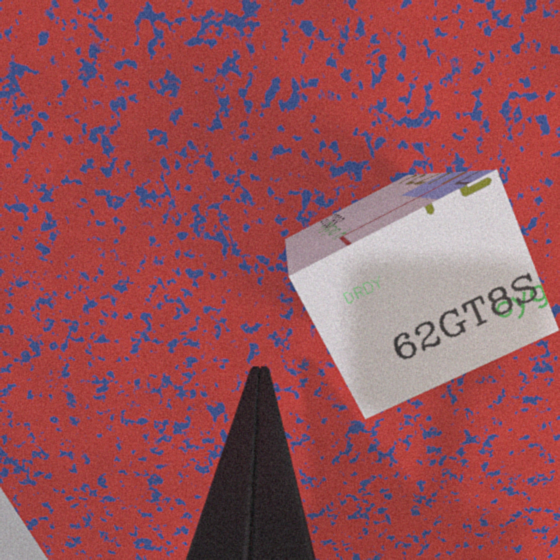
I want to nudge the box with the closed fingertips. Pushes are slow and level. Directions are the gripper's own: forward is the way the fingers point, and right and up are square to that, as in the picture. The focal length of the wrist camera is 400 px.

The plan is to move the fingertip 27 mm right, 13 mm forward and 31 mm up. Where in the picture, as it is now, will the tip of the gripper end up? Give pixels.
(341, 273)

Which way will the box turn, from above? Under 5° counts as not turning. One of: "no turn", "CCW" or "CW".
CW

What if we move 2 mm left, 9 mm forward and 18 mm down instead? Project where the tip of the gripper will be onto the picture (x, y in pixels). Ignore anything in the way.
(258, 384)
